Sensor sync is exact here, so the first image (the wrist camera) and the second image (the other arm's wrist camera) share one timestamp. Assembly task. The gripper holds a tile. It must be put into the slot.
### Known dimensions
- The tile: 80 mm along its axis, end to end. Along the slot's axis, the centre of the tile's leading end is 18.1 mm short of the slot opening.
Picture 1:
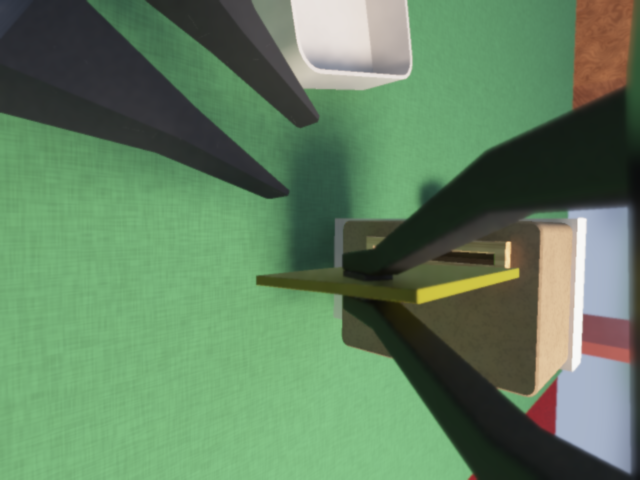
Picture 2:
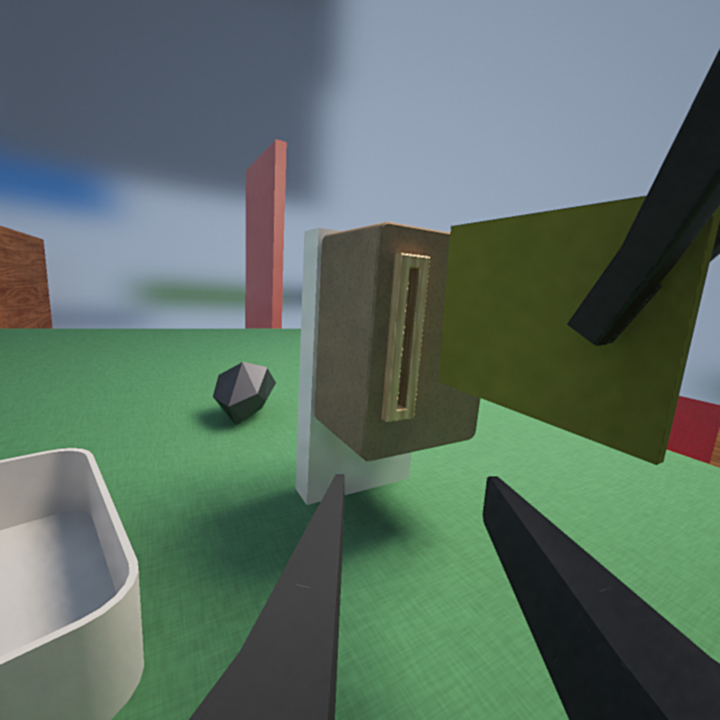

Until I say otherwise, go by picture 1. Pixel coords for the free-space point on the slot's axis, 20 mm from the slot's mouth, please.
(406, 257)
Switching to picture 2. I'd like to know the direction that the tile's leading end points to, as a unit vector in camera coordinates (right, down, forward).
[-0.49, -0.20, 0.85]
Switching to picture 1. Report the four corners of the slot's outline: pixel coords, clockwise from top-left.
(373, 246), (493, 253), (493, 265), (373, 256)
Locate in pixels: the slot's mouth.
(426, 255)
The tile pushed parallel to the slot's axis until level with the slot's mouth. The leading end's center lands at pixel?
(459, 266)
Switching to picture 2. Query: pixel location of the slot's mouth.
(408, 341)
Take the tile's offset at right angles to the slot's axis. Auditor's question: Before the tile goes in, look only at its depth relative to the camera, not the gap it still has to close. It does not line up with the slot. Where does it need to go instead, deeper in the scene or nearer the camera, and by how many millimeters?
Nearer the camera, 1.9 mm
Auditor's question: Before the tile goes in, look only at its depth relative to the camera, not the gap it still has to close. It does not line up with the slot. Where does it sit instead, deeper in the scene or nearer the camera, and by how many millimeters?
Deeper in the scene, 1.9 mm
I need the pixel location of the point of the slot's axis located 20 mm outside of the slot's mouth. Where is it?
(437, 349)
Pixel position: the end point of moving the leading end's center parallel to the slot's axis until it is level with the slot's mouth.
(419, 304)
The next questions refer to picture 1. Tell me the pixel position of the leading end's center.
(442, 269)
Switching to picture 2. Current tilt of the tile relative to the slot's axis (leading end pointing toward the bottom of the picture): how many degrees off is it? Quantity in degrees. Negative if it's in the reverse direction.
0
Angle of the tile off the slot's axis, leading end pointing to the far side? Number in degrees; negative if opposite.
0
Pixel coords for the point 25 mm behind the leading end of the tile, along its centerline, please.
(495, 313)
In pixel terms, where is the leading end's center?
(447, 307)
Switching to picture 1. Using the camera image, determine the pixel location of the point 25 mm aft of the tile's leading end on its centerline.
(414, 273)
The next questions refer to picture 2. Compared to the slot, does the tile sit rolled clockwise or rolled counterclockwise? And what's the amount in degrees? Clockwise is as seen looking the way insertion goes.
3° counterclockwise
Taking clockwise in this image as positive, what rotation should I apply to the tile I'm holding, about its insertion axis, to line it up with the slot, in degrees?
+3°
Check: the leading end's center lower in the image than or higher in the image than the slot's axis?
Higher
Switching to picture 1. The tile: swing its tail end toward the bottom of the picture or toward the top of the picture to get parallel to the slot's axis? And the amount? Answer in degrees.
0°
